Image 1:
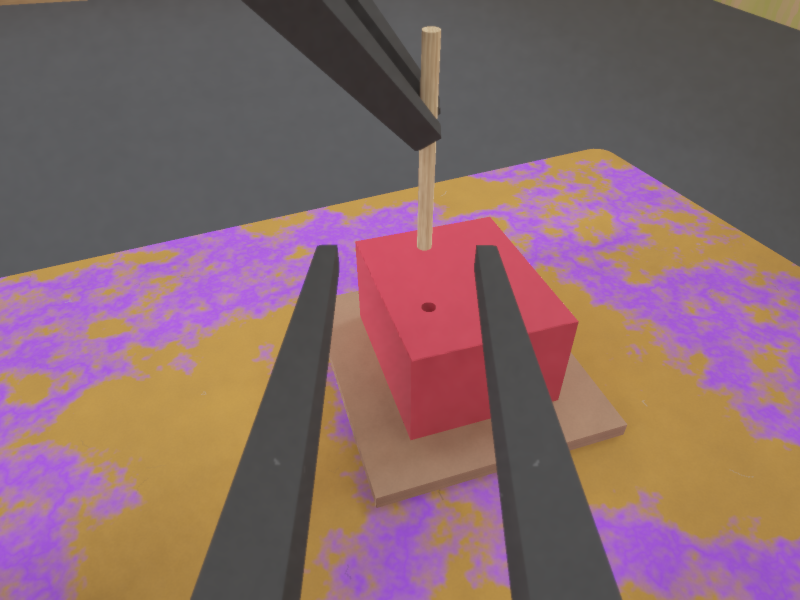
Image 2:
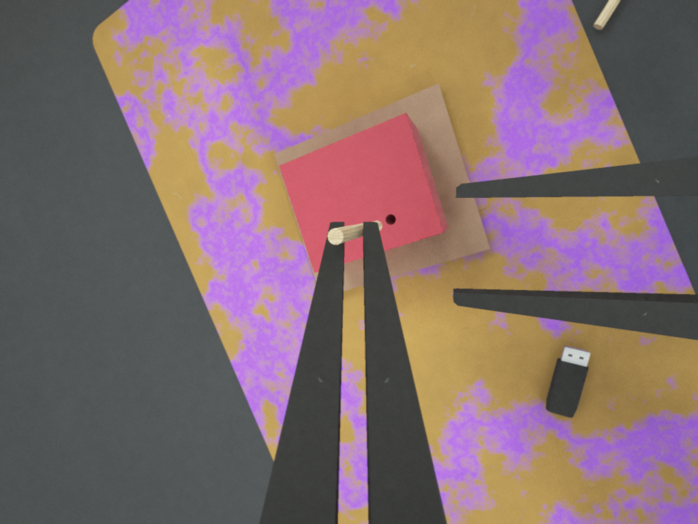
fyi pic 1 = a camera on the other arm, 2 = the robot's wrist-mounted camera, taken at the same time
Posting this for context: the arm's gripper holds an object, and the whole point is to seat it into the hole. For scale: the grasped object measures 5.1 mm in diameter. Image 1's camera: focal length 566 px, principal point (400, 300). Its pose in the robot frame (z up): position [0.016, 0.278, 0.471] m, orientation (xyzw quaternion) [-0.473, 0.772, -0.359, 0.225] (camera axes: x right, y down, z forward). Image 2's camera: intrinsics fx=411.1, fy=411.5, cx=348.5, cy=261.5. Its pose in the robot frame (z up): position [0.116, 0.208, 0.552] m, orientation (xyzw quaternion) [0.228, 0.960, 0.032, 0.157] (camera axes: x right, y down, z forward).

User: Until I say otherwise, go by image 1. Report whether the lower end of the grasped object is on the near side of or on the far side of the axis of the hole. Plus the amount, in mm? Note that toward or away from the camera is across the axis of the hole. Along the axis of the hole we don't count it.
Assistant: Far side, 1.3 mm
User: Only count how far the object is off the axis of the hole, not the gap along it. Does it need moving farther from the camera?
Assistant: No.
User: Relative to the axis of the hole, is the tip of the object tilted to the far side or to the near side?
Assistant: Far side
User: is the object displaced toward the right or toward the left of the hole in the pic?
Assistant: toward the left
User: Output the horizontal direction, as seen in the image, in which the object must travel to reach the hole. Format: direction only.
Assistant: right
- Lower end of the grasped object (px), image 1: (424, 246)
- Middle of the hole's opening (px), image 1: (428, 307)
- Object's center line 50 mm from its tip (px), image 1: (428, 108)
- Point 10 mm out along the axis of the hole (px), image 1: (429, 286)
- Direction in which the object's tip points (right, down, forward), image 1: [0.00, 0.74, 0.67]
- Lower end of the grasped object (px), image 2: (377, 226)
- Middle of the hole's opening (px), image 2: (390, 219)
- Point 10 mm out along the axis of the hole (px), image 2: (386, 220)
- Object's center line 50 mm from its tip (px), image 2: (352, 232)
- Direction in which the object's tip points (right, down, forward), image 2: [0.25, -0.13, 0.96]
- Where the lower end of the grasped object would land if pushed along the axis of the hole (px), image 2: (388, 223)
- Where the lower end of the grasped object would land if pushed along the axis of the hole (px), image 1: (422, 304)
